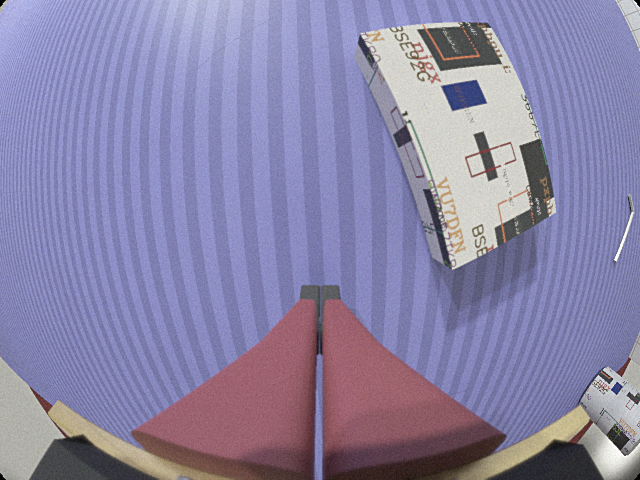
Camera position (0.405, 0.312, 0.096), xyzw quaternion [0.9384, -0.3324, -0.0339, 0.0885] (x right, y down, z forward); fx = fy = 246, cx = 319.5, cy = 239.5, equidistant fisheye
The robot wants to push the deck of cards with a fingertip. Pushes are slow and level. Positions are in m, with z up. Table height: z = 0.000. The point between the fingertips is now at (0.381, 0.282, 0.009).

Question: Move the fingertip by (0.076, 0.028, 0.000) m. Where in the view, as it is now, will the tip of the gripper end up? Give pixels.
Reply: (429, 117)

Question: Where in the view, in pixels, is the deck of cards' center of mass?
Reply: (472, 129)

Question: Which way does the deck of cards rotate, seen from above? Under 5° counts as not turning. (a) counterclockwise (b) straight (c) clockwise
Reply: c

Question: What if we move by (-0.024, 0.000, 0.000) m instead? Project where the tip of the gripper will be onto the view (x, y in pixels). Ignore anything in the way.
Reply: (275, 328)
